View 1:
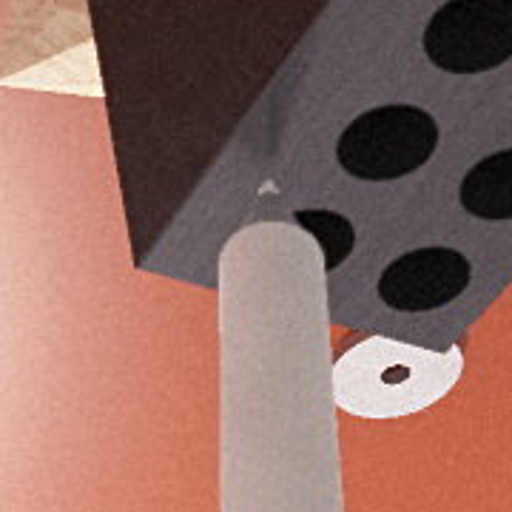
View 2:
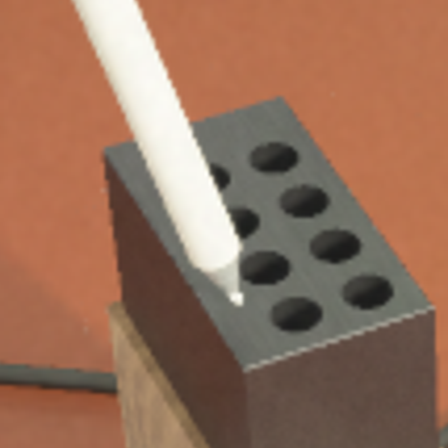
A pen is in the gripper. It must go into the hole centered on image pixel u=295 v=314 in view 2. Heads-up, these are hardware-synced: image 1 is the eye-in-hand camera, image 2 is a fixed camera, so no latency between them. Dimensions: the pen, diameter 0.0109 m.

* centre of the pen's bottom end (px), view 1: [268, 184]
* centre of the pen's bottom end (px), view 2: [237, 302]
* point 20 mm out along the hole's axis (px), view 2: [290, 244]
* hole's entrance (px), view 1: [306, 244]
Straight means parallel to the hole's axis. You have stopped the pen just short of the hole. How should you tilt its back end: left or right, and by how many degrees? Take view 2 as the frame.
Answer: Right, 14°
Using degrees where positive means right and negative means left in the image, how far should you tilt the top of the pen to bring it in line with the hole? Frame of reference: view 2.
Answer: 14°
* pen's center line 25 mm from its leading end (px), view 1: [274, 323]
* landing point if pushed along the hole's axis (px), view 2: [238, 307]
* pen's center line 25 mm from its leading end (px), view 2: [199, 217]
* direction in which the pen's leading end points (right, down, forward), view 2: [0.20, 0.64, 0.74]
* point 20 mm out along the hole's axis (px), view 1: [340, 376]
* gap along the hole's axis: 1.4 mm
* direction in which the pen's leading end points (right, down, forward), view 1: [-0.02, -0.65, 0.76]
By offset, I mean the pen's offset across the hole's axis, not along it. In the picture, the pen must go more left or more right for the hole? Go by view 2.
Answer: More right
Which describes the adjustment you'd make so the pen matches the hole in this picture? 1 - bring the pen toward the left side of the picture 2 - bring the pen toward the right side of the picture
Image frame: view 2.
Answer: 2
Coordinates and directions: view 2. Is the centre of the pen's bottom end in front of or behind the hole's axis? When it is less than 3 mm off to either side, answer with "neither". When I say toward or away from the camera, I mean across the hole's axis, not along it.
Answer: behind
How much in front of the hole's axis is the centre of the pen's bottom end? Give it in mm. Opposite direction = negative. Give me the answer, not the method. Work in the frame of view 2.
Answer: -3.7
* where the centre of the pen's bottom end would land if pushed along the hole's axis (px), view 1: [266, 175]
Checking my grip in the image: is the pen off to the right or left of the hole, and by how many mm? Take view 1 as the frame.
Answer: Left, 2.6 mm
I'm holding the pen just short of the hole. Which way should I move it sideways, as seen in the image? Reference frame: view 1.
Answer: Right.
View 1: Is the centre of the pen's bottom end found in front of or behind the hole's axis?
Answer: in front
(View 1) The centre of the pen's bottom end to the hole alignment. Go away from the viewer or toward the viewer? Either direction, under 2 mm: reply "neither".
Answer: away
